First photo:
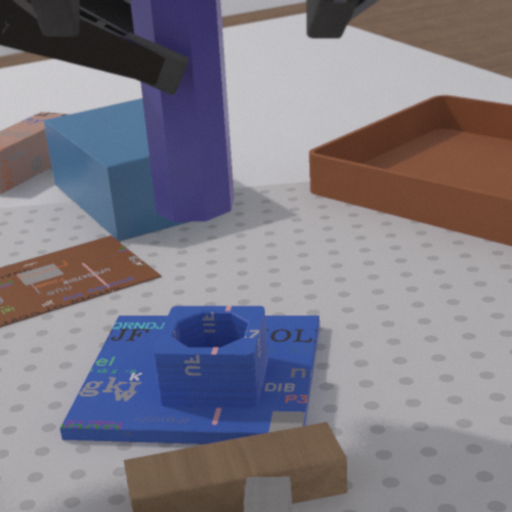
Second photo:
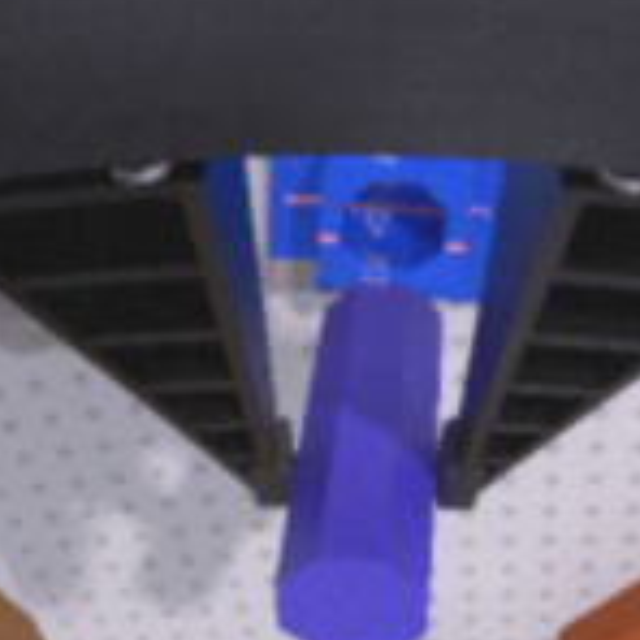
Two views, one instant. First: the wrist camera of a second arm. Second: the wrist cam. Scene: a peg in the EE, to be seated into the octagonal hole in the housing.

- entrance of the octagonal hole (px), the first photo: (210, 328)
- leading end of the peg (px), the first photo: (195, 205)
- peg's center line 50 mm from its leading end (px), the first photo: (179, 30)
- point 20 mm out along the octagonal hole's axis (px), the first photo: (204, 272)
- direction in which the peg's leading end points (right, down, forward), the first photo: [0.09, 0.82, 0.56]
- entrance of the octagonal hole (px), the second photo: (394, 228)
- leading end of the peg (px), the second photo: (383, 330)
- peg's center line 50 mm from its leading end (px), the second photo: (362, 511)
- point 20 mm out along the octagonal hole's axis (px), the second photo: (393, 273)
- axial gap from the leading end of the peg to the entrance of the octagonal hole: 42.6 mm
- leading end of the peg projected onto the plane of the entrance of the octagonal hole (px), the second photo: (385, 227)
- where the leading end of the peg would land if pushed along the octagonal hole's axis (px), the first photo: (208, 331)

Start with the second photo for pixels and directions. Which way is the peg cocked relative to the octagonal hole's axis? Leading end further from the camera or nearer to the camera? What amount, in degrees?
nearer, 1°

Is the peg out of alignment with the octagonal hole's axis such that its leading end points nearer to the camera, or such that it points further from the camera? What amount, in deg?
nearer, 1°

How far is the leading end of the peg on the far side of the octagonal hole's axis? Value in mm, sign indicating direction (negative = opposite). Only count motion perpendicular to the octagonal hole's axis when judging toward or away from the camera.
-0.3

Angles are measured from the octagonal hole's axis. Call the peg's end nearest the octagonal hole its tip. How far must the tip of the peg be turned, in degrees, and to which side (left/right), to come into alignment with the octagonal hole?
3 degrees, left

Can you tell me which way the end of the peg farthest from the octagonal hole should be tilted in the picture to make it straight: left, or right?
Right
